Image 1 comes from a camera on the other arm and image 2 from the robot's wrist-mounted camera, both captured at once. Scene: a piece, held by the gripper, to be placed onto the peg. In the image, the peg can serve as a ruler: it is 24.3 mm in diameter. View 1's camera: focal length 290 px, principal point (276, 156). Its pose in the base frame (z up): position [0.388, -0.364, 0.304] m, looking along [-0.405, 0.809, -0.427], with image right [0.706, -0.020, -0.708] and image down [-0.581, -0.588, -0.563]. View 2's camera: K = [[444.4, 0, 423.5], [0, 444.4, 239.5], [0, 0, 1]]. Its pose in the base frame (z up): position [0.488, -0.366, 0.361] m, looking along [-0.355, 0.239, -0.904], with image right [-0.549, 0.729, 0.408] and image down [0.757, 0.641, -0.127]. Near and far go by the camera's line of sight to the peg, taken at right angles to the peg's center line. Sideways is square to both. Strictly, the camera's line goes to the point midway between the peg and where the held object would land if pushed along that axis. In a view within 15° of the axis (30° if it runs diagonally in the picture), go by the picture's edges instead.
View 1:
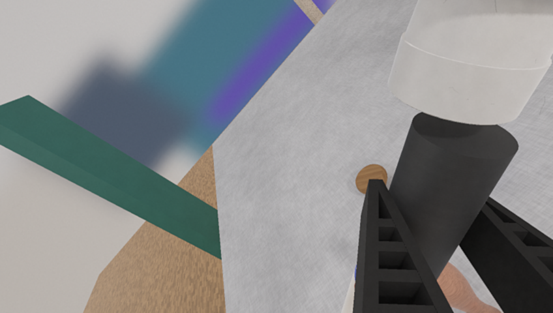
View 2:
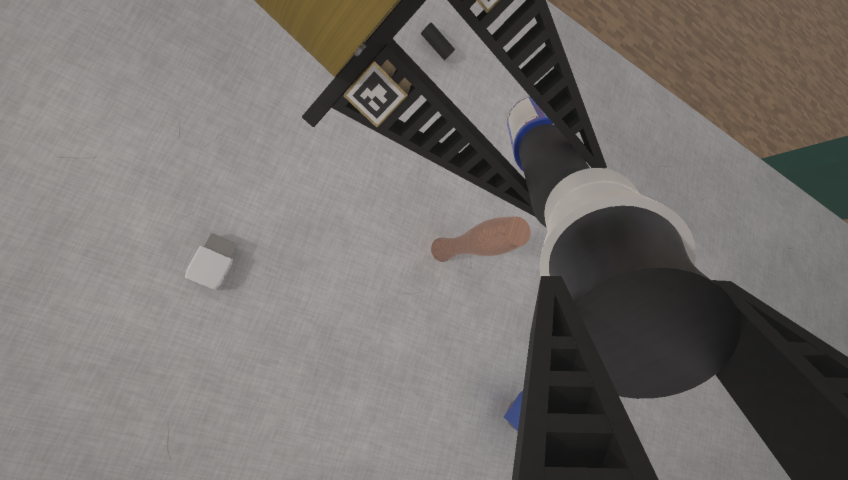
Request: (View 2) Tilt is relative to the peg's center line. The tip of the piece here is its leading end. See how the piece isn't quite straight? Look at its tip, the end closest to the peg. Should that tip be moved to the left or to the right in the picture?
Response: Left
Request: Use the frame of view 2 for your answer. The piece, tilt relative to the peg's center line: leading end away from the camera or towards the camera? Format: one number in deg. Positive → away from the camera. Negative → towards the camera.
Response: 1
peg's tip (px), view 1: (462, 131)
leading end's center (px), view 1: (448, 94)
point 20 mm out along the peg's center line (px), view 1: (499, 51)
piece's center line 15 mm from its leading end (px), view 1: (476, 32)
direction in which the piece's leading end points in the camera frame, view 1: [-0.05, 0.79, 0.61]
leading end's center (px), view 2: (590, 211)
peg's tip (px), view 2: (567, 201)
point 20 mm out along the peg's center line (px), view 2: (578, 226)
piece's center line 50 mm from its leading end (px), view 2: (628, 296)
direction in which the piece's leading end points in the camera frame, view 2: [0.15, -0.46, 0.88]
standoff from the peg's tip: 8.0 mm
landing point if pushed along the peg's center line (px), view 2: (586, 201)
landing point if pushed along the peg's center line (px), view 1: (437, 122)
